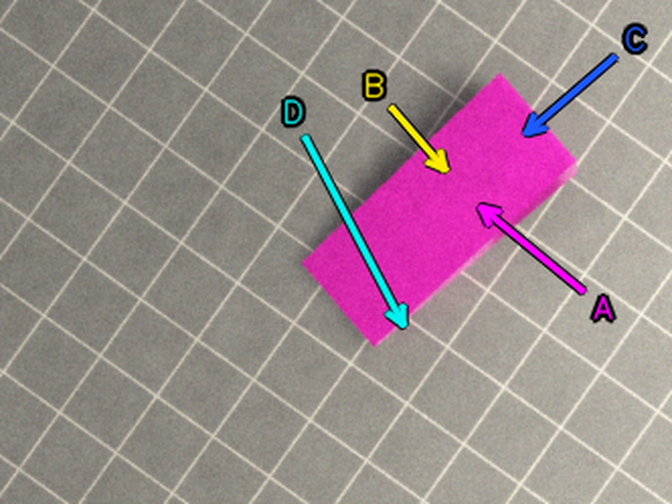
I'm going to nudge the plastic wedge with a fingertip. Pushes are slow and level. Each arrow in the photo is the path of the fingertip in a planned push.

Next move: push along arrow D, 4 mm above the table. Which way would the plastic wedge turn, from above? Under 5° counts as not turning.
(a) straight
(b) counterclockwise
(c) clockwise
b
